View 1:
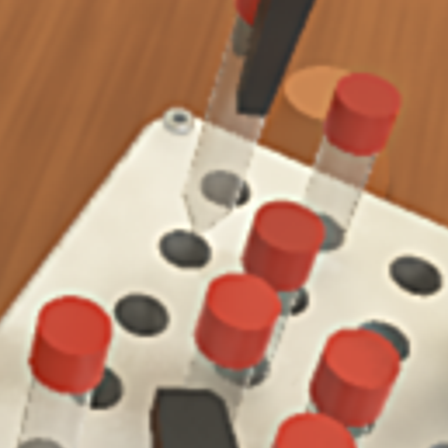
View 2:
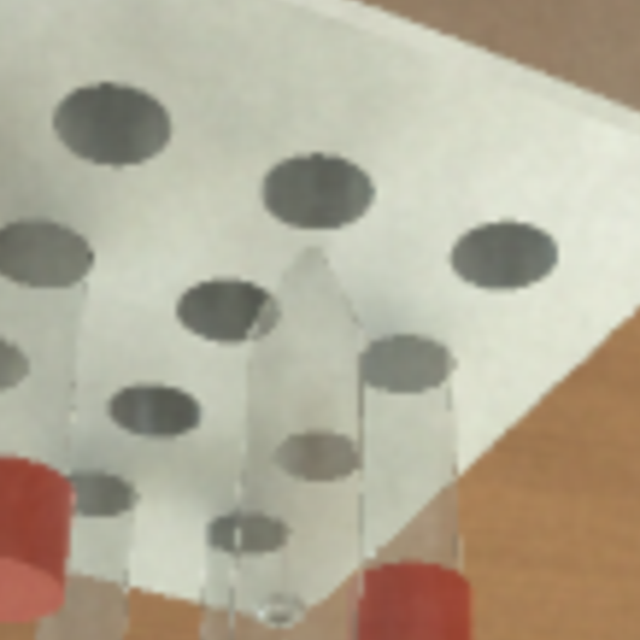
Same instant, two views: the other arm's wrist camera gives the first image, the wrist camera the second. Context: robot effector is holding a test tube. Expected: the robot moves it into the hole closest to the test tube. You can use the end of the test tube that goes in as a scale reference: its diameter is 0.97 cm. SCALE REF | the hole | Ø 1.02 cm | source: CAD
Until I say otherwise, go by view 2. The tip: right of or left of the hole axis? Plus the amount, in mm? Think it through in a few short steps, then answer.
Tip at (311, 254), hole at (317, 193)
Gap along the axis ≈ 6.1 mm
Pushed straight in, it lands at (312, 202)
Its miss has a component of 4.5 px left
Scale that way ≈ 11.24 px/mm
Offset = 4.5 / 11.24 = 0.4 mm
Answer: 0.4 mm left

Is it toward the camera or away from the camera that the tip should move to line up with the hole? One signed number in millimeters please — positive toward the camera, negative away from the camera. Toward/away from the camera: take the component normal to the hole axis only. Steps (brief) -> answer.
View 2: tip at (311, 254), hole at (317, 193)
View 1: tip at (198, 229), hole at (185, 249)
Let g be the gap along the axis, d the offset away from view 2's camera, and s the offset to the right in view 2
s ≈ -0.4 mm
In view 2 it looks 5.4 mm out along the axis: 0.75 g + 0.67 d = 5.4
In view 1 it looks 1.4 mm across the axis (right is positive): 0.97 d - 0.23 s = 1.4
Solving: g = 6.0 mm, d = 1.3 mm
Answer: 1.3

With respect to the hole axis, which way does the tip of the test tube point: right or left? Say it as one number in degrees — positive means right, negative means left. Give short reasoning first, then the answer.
Tip at (311, 254)
30 mm back along its center line: (297, 560)
If it were straight, that would be at (306, 558)
The difference has a component of 9.3 px left
At about 13.05 px/mm, that's 9.3 / 13.05 = 0.7 mm
Its tail end leans asin(0.7 / 30) = 1° that way, so its tip points right
Answer: 1
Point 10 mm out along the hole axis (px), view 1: (195, 212)
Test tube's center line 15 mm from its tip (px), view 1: (216, 173)
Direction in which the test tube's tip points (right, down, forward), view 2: [0.05, -0.83, 0.56]
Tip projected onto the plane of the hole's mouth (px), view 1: (192, 251)
